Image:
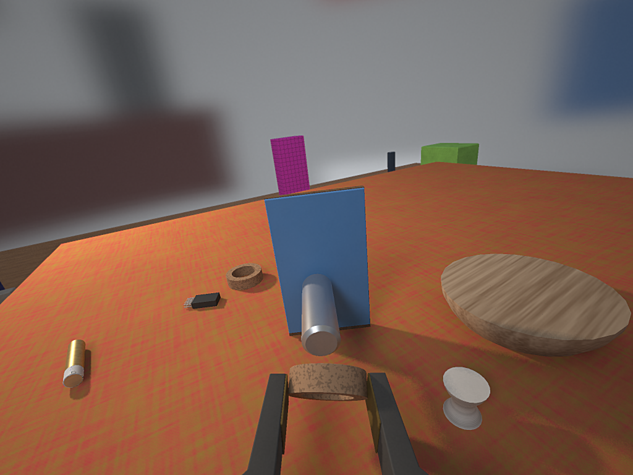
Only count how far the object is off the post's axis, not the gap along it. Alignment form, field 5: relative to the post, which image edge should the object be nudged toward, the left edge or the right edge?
Left edge

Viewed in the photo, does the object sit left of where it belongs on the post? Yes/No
No

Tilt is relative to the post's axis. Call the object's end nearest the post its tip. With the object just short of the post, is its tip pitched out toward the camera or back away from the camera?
Out toward the camera

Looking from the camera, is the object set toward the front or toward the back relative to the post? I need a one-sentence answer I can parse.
It is set toward the back.

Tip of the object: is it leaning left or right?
Right.

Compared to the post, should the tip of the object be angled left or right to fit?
Left.

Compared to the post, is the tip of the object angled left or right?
Right.
